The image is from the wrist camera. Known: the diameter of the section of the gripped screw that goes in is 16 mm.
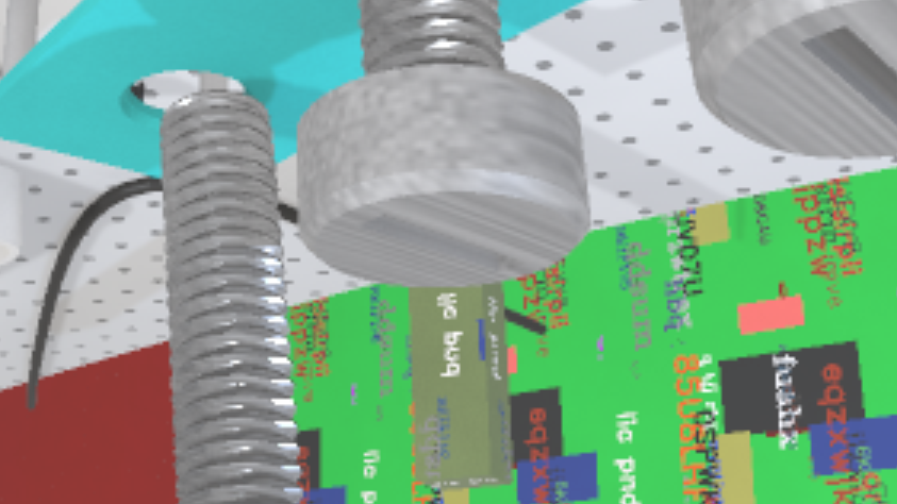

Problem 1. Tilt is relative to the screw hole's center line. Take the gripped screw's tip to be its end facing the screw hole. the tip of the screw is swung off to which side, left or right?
left

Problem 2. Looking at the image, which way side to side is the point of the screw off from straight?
Left

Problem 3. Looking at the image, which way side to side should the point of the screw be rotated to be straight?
Right

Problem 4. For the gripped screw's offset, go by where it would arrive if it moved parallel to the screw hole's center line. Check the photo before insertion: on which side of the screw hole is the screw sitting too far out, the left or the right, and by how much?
The right, 4.0 mm

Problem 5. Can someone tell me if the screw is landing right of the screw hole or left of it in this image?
It's landing right of it.

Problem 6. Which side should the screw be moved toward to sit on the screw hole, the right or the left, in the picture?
left

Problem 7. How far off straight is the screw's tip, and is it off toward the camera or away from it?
9°, away from the camera

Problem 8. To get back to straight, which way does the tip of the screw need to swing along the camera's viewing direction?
Toward the camera

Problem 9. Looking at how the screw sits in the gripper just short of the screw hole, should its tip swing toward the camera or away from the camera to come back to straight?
Its tip should swing 9° toward the camera.

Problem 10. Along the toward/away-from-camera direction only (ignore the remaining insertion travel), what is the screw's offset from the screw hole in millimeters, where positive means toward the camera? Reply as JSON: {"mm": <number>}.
{"mm": 3.3}

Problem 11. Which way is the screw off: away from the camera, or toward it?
toward

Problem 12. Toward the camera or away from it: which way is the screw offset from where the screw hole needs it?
Toward
